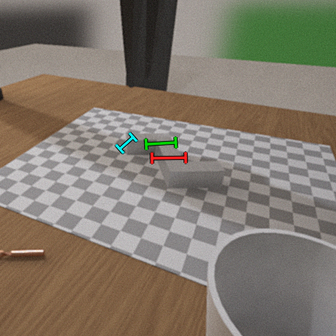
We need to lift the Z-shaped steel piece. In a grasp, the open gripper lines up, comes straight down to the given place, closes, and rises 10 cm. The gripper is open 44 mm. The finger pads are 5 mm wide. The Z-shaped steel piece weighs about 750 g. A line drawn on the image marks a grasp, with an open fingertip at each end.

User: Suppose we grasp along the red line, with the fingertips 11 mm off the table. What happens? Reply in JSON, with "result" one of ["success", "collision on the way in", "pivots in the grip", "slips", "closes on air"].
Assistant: {"result": "success"}
